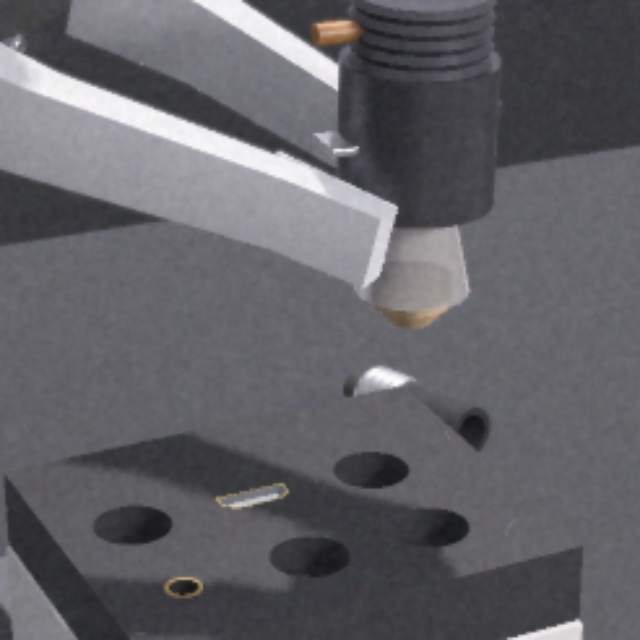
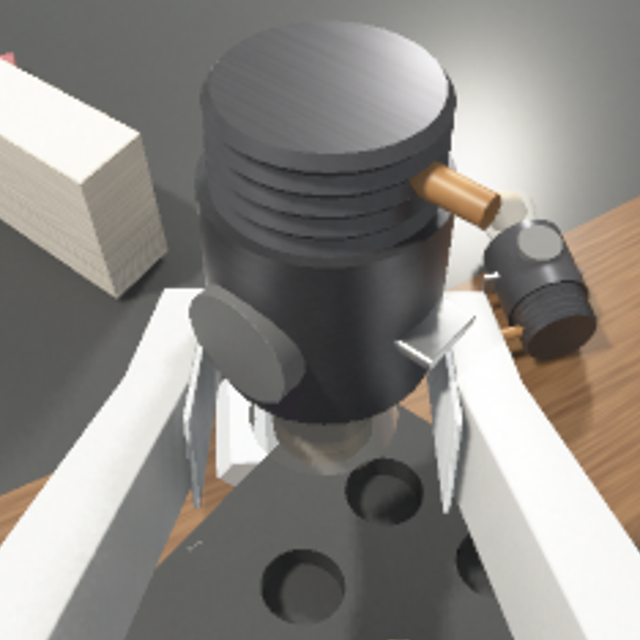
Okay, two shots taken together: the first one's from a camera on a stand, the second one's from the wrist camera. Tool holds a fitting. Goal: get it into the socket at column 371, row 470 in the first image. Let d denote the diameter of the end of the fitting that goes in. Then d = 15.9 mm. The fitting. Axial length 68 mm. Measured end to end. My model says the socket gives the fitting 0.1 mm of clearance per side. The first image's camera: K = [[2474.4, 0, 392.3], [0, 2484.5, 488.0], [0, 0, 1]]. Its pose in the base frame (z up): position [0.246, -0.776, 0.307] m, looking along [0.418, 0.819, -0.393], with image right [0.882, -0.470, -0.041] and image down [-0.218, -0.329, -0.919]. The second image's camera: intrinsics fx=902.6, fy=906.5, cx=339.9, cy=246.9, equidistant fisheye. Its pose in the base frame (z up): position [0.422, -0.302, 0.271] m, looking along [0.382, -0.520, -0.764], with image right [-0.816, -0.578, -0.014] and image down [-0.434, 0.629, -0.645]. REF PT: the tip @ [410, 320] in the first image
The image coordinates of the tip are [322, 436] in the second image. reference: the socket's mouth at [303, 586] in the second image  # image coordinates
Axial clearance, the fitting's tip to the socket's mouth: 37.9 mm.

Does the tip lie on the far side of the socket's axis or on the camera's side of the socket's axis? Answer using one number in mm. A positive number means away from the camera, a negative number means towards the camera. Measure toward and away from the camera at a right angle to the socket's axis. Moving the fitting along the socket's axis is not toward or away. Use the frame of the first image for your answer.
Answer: -6.4
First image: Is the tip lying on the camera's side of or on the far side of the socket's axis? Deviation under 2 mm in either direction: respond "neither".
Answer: Camera's side
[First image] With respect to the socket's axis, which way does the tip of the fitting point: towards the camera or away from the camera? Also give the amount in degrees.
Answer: Towards, 1 degree
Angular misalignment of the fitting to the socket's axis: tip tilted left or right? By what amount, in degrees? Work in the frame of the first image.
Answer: Left, 1 degree
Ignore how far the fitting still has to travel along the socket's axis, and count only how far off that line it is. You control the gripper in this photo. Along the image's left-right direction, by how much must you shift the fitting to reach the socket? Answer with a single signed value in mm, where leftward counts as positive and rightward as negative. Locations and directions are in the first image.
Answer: +7.8 mm
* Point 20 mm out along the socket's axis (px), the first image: [371, 385]
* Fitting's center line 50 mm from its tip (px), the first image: [419, 81]
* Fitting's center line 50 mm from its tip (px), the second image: [326, 202]
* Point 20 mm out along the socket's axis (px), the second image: [305, 539]
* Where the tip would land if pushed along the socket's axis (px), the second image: [315, 541]
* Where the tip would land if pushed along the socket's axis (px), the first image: [408, 485]
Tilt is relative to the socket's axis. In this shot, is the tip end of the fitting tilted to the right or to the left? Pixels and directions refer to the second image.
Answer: It's tilted to the right.
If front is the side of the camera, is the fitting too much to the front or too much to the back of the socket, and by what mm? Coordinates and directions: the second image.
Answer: Too much to the back, 9.9 mm.
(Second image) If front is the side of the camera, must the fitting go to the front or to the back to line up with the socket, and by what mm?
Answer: To the front, 9.9 mm.
